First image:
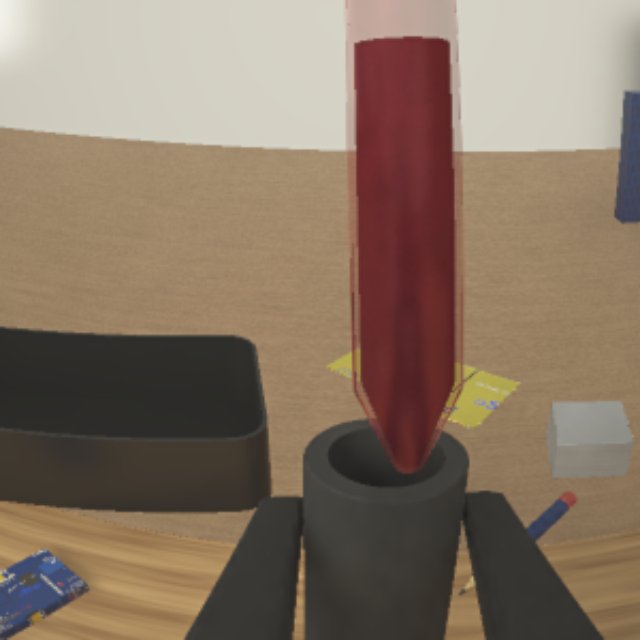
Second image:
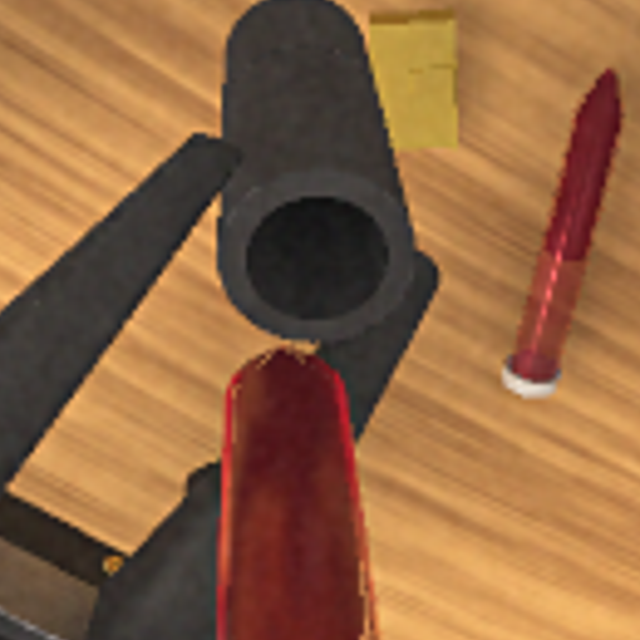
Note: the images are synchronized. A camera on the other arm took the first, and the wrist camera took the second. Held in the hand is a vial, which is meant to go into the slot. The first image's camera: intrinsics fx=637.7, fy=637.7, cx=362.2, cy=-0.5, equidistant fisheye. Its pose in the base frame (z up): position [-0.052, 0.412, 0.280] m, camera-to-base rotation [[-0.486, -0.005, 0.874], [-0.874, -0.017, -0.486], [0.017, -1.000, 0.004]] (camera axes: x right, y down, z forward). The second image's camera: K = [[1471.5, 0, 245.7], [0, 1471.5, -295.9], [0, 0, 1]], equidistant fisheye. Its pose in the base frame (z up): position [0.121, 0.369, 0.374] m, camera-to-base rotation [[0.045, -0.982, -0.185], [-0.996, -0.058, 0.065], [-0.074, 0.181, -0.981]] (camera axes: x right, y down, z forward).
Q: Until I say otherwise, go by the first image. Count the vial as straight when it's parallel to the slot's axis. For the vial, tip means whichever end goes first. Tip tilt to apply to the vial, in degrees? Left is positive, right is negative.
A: +3°
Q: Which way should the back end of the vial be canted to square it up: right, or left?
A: It should be canted right.
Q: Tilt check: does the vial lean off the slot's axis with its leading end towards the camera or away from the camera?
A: Towards
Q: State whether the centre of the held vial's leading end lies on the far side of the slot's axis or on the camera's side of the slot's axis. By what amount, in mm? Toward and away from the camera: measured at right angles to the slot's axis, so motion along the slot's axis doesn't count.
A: 12 mm to the camera's side
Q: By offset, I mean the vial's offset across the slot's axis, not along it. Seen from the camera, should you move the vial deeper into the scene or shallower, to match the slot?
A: Deeper
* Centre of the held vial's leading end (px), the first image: (408, 467)
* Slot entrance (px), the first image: (386, 455)
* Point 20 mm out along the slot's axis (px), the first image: (392, 348)
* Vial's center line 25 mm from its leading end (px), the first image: (407, 305)
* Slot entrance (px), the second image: (317, 259)
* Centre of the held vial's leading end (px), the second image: (283, 358)
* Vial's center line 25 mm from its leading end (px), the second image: (288, 448)
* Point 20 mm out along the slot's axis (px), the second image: (325, 334)
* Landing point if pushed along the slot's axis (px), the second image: (282, 335)
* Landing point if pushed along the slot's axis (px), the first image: (406, 498)
